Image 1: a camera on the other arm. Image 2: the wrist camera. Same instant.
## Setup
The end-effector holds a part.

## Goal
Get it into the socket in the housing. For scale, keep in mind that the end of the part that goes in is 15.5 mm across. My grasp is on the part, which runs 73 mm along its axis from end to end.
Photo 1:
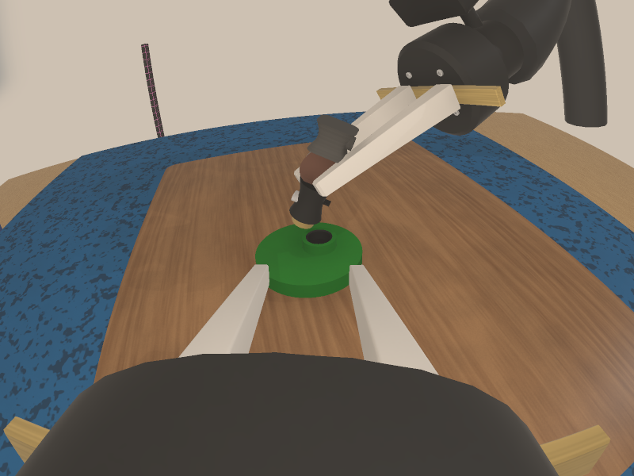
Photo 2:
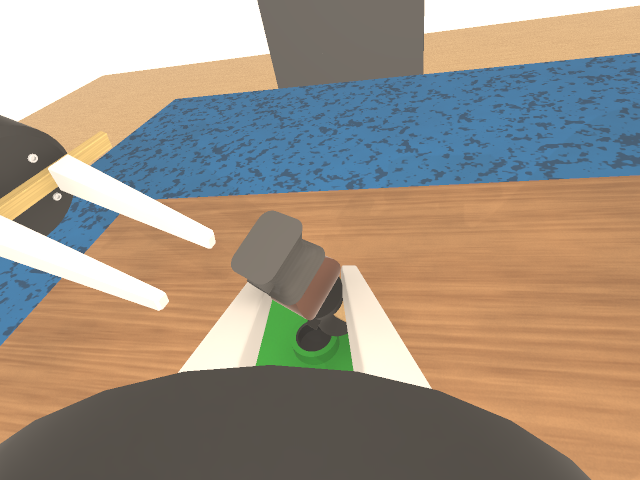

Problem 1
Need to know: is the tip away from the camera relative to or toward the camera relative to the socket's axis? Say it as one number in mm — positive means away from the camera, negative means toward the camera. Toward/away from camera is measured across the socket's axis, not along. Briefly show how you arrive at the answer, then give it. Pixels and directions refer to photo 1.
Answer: Photo 1: tip at [302, 221], socket at [319, 236]
Photo 2: tip at [343, 316], socket at [313, 335]
Let g be the gap along the axis, d the offset away from photo 1's camera, and s the offset to the right in photo 1
s ≈ -10.2 mm
In photo 1 it looks 10.8 mm out along the axis: 0.84 g + 0.55 d + 0.01 s = 10.8
In photo 2 it looks 3.7 mm out along the axis: 0.58 g - 0.48 d - 0.66 s = 3.7
Solving: g = 4.9 mm, d = 12.3 mm
=> 12.3
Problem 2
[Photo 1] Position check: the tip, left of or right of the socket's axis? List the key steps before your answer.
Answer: Tip at [302, 221], socket at [319, 236]
Gap along the axis ≈ 5.0 mm
Pushed straight in, it lands at [303, 227]
Its miss has a component of 15.1 px left
Scale that way ≈ 1.48 px/mm
Offset = 15.1 / 1.48 = 10.2 mm
=> Left
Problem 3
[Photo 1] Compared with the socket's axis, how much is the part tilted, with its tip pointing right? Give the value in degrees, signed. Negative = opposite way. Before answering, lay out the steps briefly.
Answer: Tip at [302, 221]
50 mm back along its center line: [325, 158]
If it were straight, that would be at [296, 151]
The difference has a component of 28.2 px right
At about 1.65 px/mm, that's 28.2 / 1.65 = 17.1 mm
Its back end leans asin(17.1 / 50) = 20° that way, so its tip points left
=> -20
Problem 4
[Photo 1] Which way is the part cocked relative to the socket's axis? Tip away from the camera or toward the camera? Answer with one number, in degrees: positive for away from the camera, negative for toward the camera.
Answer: 7
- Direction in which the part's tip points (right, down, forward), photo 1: [-0.30, 0.73, 0.61]
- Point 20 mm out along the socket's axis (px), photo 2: [305, 309]
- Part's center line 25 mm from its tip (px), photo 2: [323, 298]
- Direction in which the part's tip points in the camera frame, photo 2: [0.39, 0.48, 0.78]
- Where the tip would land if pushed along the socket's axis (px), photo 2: [344, 322]
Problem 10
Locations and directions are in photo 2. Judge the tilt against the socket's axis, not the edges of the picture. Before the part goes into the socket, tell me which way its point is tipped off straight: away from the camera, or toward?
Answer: Away
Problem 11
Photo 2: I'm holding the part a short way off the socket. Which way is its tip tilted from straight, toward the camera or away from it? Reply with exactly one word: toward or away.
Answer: away
